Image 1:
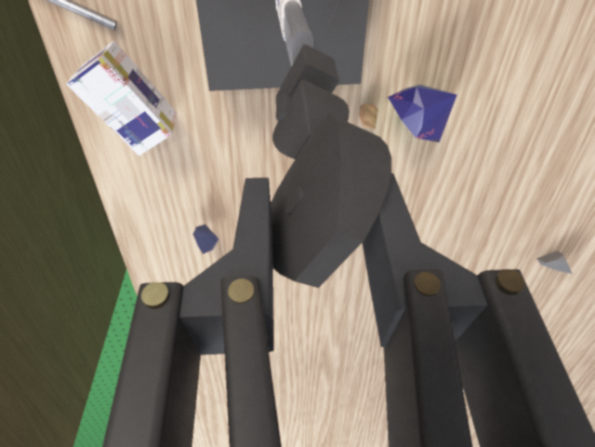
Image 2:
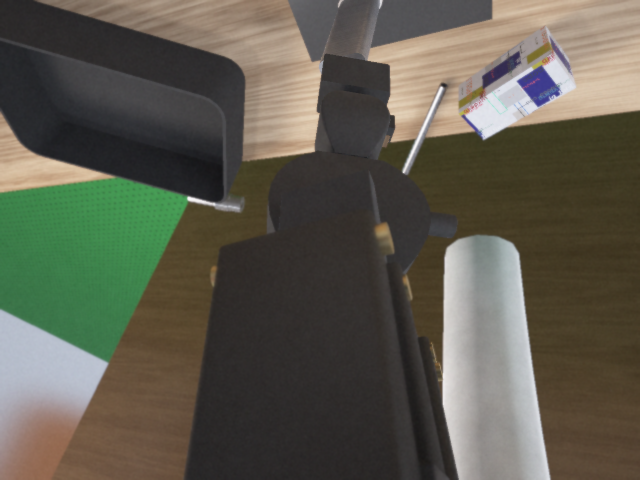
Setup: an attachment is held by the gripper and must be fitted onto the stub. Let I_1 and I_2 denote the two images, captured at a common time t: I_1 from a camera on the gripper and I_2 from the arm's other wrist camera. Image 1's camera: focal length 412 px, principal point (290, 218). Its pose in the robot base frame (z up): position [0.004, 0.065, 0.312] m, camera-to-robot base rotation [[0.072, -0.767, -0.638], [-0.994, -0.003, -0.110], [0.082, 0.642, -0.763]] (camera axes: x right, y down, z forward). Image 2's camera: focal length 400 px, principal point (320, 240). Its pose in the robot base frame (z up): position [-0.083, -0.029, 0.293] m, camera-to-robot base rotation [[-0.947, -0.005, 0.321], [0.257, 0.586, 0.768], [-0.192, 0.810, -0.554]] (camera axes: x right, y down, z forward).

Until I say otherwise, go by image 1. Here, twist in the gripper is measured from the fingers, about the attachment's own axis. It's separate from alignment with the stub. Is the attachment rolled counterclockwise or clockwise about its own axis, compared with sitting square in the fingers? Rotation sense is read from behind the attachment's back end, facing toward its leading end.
clockwise
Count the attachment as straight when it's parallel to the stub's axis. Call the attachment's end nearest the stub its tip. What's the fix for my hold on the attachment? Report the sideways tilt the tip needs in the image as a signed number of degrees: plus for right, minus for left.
-4.1°
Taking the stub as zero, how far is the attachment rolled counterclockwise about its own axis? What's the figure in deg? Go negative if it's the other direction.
-27.8
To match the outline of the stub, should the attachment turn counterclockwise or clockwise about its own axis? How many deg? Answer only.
27.8° counterclockwise
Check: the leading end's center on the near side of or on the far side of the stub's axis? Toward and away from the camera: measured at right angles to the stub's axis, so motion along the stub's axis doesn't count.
far side
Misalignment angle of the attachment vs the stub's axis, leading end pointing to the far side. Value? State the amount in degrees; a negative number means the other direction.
-4.9
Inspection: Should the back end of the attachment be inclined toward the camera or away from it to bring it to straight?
The back end should be inclined 4.9° toward the camera.
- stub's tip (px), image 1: (302, 56)
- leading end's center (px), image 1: (304, 78)
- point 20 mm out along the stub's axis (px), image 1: (309, 78)
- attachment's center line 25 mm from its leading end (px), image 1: (308, 117)
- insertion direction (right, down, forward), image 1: [-0.08, -0.64, 0.76]
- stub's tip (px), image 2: (342, 66)
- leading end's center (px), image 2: (353, 74)
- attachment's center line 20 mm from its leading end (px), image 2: (351, 113)
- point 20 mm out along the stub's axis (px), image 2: (332, 101)
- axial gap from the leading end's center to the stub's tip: 6.7 mm
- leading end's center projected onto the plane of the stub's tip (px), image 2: (356, 63)
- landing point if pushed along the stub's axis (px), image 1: (302, 71)
